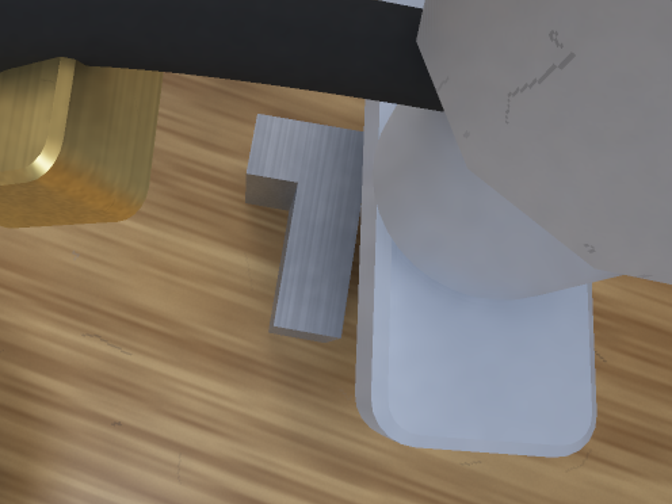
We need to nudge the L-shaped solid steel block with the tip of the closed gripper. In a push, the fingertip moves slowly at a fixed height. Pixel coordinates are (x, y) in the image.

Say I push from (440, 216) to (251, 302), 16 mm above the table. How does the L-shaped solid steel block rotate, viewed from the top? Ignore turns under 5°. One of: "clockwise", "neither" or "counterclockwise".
clockwise
